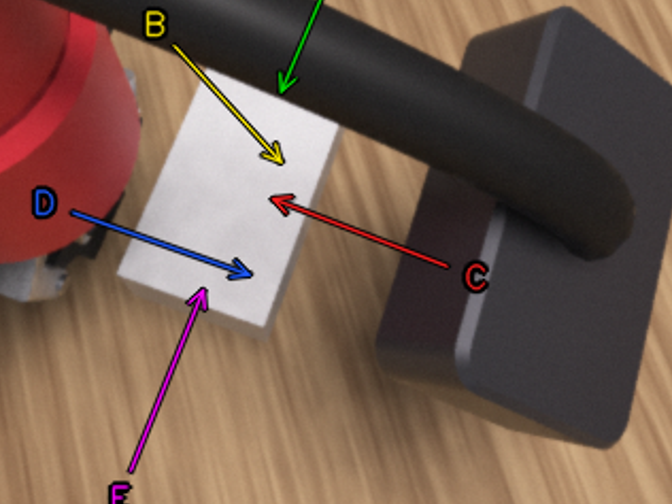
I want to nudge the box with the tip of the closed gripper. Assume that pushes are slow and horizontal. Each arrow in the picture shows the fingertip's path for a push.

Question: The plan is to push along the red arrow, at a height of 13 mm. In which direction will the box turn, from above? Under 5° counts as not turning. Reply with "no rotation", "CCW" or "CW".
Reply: no rotation
